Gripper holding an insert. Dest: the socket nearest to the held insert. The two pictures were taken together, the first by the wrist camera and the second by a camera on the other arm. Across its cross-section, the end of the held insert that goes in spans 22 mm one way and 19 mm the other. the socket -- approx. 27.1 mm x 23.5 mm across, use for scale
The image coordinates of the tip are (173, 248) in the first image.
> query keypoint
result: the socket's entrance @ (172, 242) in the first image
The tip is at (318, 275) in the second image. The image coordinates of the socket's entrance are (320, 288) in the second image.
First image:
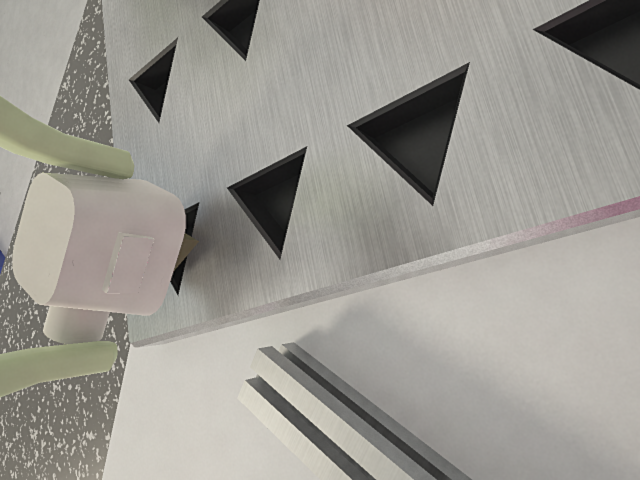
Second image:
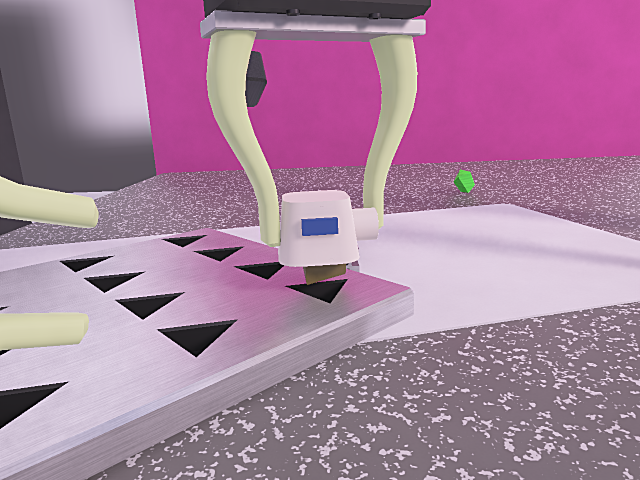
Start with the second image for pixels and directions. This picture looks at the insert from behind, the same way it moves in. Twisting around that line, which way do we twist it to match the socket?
Counterclockwise.
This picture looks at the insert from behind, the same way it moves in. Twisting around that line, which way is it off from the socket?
Clockwise.
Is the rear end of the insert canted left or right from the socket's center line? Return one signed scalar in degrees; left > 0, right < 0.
0
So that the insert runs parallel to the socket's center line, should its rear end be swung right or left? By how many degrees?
0°
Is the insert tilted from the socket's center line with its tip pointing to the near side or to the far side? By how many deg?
0°
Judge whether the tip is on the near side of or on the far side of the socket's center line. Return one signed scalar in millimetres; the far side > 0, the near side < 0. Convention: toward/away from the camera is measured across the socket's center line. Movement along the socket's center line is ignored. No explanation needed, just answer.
6
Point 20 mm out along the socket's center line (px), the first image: (112, 236)
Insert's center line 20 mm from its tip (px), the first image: (109, 242)
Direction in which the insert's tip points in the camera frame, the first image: [0.57, 0.09, 0.82]
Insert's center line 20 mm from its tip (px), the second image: (316, 233)
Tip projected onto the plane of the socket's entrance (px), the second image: (318, 283)
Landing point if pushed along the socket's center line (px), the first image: (183, 249)
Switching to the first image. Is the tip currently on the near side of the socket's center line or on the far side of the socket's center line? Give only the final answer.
Near side
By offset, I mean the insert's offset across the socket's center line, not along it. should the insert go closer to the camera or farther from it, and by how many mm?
farther from the camera, 6 mm
